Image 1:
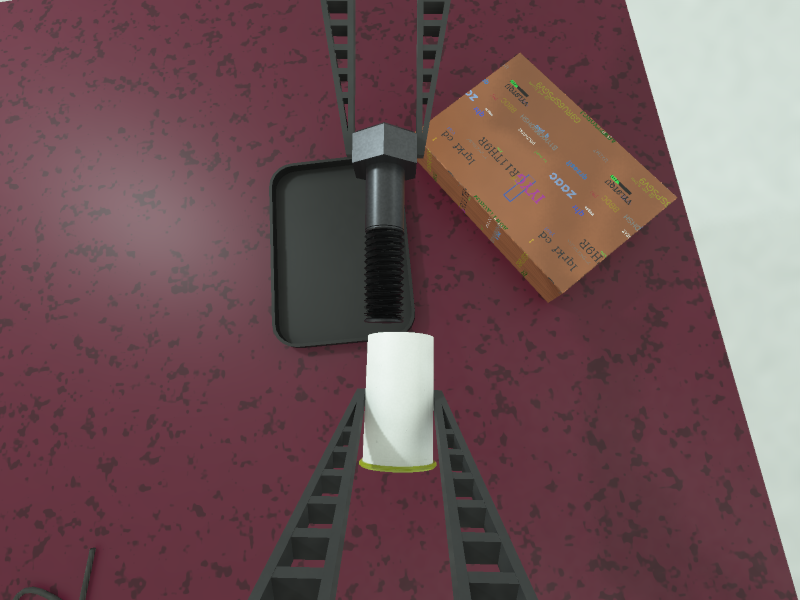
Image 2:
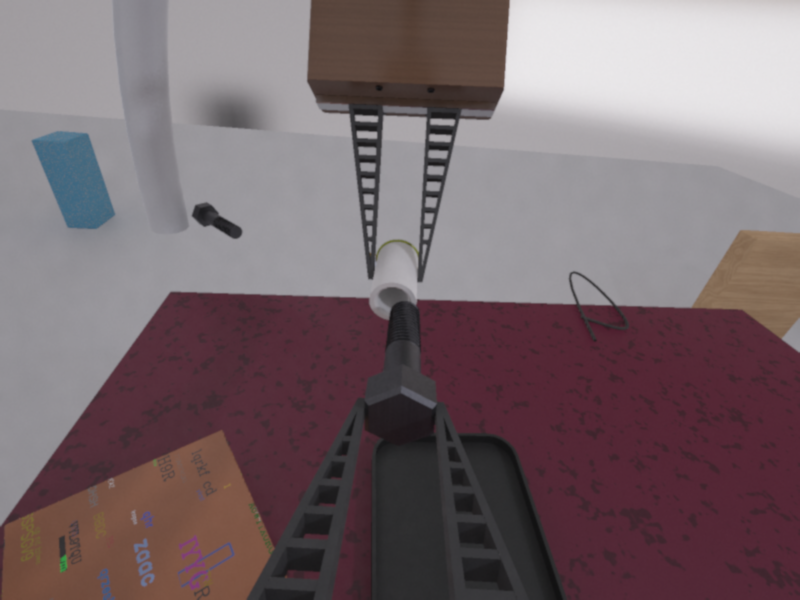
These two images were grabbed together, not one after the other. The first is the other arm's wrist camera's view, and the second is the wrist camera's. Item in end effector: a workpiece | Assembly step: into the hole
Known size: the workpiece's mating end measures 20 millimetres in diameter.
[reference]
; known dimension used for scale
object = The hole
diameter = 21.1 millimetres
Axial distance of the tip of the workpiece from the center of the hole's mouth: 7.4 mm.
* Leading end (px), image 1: [383, 322]
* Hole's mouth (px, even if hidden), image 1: [400, 337]
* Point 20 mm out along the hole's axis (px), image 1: [401, 296]
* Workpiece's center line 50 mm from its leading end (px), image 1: [384, 221]
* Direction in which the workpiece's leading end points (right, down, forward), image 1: [-0.01, 1.00, -0.10]
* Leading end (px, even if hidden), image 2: [404, 313]
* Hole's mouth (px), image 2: [392, 302]
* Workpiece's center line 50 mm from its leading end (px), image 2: [402, 360]
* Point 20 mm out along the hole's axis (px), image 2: [390, 321]
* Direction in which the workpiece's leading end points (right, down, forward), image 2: [0.03, -0.47, 0.88]
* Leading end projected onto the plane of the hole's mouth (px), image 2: [405, 306]
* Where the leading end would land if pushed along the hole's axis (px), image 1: [383, 337]

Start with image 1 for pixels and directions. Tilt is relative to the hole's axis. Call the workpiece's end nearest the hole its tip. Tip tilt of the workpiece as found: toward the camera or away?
As found, the tip is tilted 8° away from the camera.

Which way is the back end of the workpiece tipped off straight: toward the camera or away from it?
The back end is tipped toward the camera.

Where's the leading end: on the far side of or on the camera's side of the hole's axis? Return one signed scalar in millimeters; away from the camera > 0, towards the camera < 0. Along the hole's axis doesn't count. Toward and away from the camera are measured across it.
+3

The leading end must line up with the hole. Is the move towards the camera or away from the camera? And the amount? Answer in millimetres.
Towards, 3 mm

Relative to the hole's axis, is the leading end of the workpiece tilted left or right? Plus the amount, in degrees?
Right, 1 degree

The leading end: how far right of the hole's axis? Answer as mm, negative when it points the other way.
-8
